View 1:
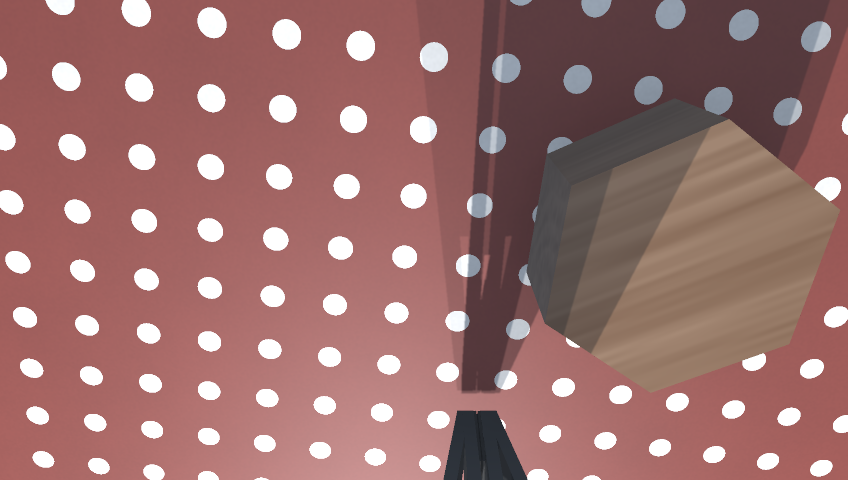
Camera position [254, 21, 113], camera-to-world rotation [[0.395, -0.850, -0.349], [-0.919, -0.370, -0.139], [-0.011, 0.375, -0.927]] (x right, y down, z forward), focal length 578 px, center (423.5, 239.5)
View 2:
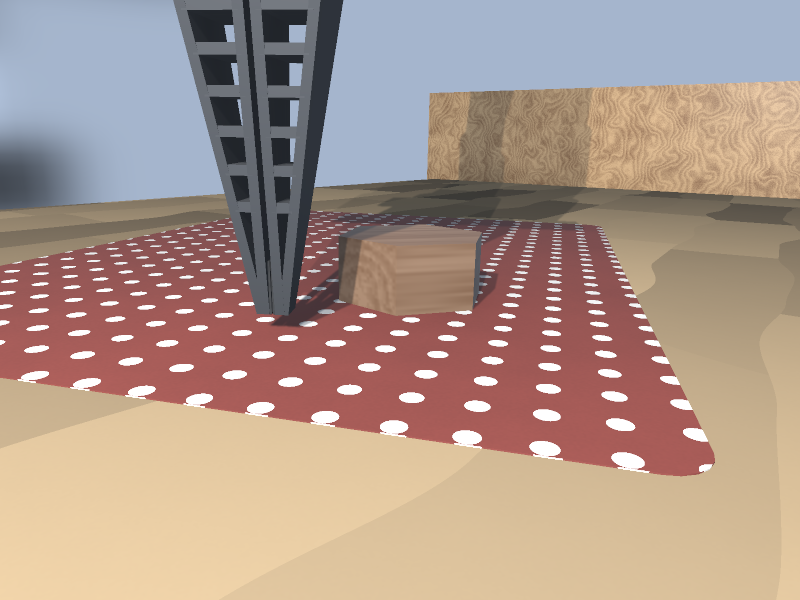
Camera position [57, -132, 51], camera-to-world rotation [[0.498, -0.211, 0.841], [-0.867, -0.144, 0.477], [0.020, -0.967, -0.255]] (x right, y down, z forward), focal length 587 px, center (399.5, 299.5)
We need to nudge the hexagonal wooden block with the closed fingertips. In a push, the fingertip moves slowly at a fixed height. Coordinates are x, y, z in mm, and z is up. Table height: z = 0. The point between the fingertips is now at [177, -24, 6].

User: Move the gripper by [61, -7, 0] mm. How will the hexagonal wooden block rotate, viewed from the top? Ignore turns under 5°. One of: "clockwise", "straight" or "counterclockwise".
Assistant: clockwise

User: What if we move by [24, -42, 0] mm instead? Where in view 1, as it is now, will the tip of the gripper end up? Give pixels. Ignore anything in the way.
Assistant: [690, 405]
